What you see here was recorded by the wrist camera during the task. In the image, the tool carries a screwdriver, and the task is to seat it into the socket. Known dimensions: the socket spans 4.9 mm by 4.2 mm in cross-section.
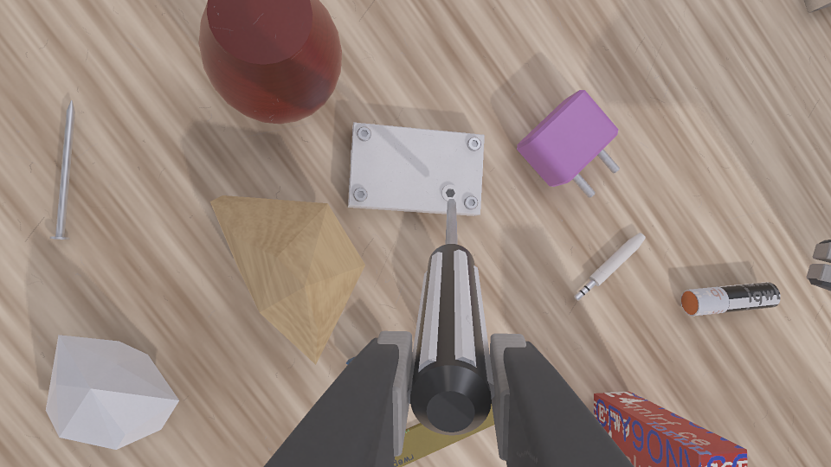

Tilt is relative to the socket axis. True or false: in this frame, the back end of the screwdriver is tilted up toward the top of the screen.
False

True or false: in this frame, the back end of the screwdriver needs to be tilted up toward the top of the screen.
True

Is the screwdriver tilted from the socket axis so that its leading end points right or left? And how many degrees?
13 degrees right

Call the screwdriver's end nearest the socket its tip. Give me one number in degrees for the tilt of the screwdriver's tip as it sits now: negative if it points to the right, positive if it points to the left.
-13°

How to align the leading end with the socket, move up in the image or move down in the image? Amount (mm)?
5.7 mm up

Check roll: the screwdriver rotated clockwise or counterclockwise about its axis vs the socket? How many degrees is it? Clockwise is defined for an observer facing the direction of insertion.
Unclear from this view: somewhere between 15 degrees clockwise and 13 degrees counterclockwise. A closer look or another angle would help.

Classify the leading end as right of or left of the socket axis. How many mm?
2.1 mm left

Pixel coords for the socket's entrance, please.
[450, 193]

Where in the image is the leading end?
[451, 202]

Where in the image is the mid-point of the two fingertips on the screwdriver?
[450, 360]

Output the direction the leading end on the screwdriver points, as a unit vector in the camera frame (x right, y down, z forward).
[0.07, -0.29, 0.96]

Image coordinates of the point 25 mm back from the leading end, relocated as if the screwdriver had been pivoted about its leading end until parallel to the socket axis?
[465, 197]

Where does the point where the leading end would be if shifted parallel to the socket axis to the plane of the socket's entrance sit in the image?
[446, 204]
